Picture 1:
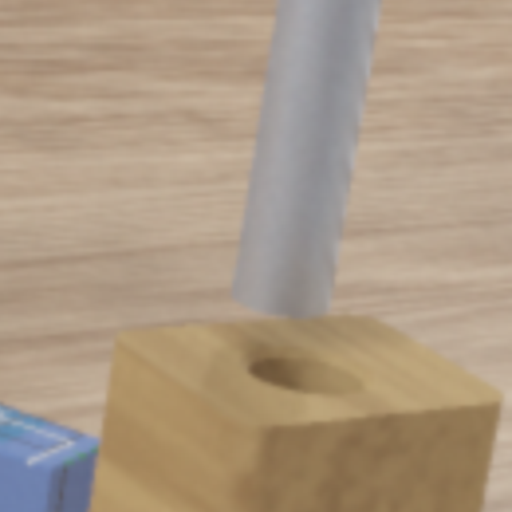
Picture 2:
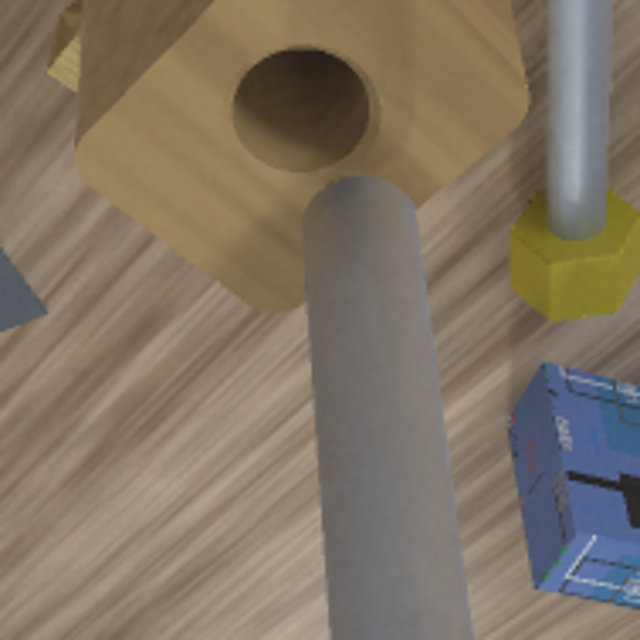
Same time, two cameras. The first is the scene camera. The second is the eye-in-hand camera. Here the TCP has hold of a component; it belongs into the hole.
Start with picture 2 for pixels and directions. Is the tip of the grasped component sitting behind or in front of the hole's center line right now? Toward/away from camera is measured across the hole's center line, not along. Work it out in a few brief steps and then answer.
Picture 2: tip at [359, 226], hole at [301, 118]
Picture 1: tip at [280, 301], hole at [307, 370]
Let g be the gap along the axis, d the offset away from picture 2's camera, and s the offset to the right in picture 2
s ≈ 4.8 mm
In picture 2 it looks 10.5 mm out along the axis: 0.56 g + 0.83 d - 0.02 s = 10.5
In picture 1 it looks 7.6 mm out along the axis: 0.94 g + 0.33 d + 0.01 s = 7.6
Solving: g = 4.7 mm, d = 9.6 mm
Final answer: behind
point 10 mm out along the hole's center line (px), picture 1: [321, 288]
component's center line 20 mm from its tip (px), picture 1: [307, 140]
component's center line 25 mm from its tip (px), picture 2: [377, 399]
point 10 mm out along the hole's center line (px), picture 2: [306, 182]
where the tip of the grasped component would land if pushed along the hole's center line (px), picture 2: [356, 197]
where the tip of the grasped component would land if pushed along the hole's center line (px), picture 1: [274, 337]
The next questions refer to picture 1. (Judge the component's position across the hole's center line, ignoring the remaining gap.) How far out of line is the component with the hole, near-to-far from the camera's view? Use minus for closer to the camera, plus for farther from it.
+9.9 mm
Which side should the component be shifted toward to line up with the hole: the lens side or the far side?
the lens side
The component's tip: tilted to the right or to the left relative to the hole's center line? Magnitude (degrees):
0 deg
